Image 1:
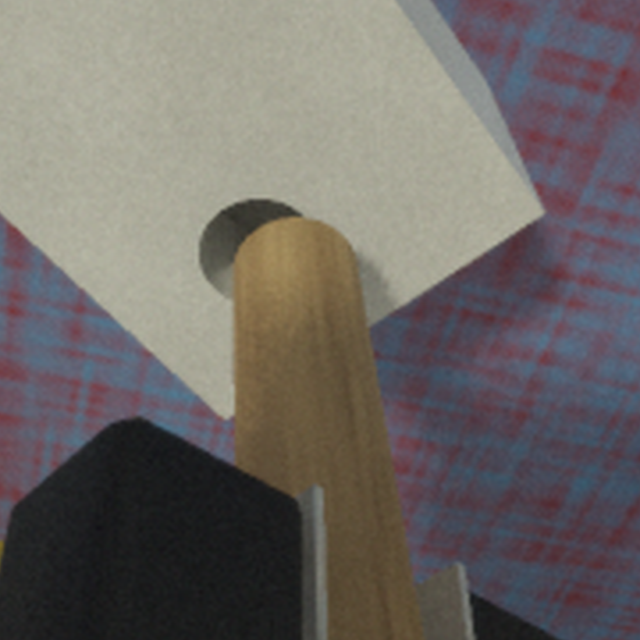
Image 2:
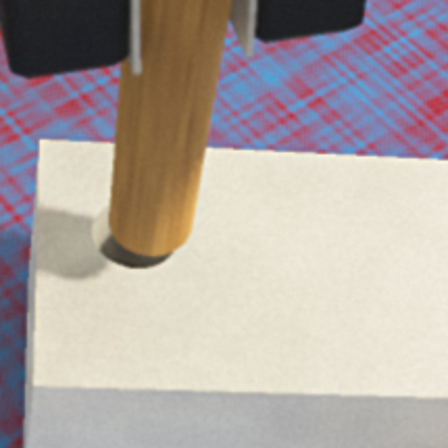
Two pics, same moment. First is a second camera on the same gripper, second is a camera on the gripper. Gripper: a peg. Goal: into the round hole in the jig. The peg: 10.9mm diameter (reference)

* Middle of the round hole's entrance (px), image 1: (260, 255)
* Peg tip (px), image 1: (295, 272)
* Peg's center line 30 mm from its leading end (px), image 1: (319, 527)
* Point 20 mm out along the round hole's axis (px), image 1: (258, 380)
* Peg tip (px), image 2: (150, 221)
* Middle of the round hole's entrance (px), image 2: (135, 233)
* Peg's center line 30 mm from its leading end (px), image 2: (171, 55)
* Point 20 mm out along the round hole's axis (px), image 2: (154, 137)
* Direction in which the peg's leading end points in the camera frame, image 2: [-0.07, 0.63, 0.78]
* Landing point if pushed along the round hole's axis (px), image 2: (142, 261)
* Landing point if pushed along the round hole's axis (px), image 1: (293, 222)
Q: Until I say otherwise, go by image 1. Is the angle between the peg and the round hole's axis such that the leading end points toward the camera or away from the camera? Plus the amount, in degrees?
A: Toward, 2°
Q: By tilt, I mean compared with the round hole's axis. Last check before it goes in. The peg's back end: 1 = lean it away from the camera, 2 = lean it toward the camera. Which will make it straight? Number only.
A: 2
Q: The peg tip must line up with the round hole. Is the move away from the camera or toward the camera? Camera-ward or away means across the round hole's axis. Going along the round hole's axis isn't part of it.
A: Away
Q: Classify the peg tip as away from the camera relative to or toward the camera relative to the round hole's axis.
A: Toward
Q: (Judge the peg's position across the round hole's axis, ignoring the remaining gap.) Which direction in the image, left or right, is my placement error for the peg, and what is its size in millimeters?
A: Right, 3.2 mm
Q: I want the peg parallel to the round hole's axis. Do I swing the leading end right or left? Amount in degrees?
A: Right, 2°
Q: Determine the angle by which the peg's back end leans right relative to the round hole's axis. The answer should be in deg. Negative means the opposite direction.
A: 2
